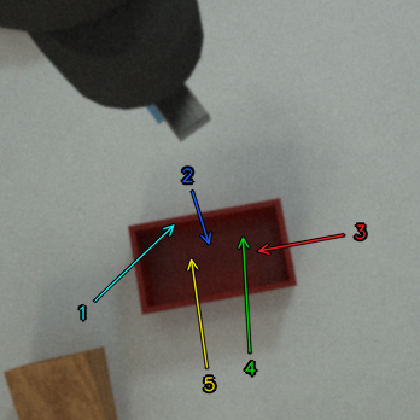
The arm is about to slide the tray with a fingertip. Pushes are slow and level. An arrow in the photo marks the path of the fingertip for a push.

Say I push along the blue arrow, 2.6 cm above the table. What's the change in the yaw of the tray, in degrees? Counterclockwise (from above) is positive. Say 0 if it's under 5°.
0
